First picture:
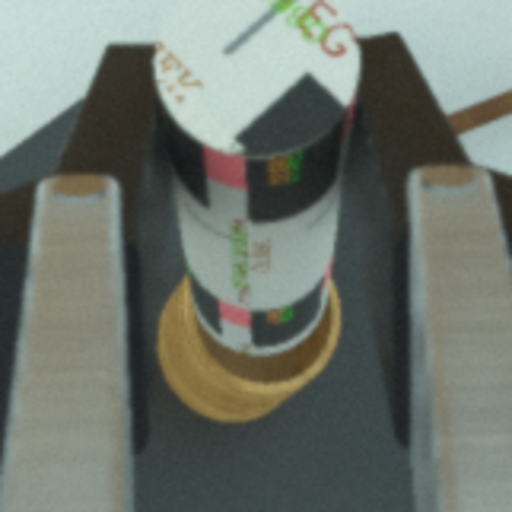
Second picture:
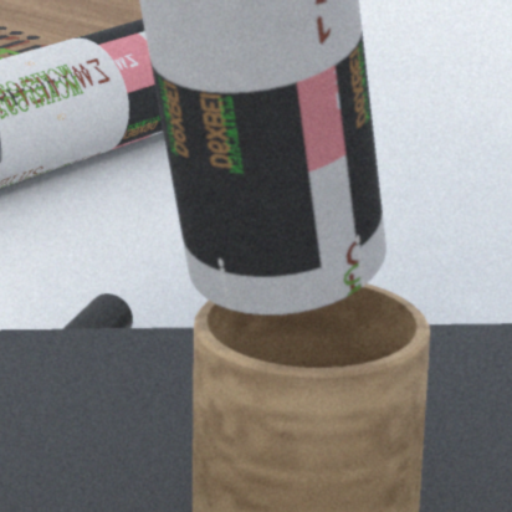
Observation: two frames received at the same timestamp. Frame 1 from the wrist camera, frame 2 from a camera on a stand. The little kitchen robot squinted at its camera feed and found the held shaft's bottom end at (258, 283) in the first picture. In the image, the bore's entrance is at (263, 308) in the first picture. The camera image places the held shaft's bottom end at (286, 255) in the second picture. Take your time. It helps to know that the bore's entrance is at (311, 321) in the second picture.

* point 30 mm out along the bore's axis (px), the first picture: (315, 254)
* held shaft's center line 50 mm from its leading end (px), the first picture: (257, 169)
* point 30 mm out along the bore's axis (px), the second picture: (321, 45)
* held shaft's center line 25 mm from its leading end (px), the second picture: (255, 40)
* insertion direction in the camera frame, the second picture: [0.00, 0.91, 0.41]
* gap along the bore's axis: 0.8 cm
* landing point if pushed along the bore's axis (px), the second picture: (284, 325)
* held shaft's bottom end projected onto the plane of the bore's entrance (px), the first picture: (247, 296)
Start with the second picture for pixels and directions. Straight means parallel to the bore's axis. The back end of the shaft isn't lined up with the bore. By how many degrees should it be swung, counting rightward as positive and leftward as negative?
+8°
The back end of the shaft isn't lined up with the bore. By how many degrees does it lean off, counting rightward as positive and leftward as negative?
-8°
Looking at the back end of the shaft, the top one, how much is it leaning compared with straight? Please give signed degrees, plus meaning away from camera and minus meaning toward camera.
-11°
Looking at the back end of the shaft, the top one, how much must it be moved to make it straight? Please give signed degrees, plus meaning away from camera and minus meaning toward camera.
+11°
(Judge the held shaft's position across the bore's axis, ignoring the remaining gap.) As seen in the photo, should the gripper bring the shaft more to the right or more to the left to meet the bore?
It should bring it more to the right.
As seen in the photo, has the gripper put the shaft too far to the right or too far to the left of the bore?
It has put it too far to the left.
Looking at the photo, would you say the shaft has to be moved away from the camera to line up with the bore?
Yes
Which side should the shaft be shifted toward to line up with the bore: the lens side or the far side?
the far side
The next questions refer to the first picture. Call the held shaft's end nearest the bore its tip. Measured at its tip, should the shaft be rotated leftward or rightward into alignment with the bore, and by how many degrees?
Leftward, 14°
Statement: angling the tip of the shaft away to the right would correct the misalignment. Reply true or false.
false
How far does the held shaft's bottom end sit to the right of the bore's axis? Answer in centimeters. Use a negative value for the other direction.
-0.3
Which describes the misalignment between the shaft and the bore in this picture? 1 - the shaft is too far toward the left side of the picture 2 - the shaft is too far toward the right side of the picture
1
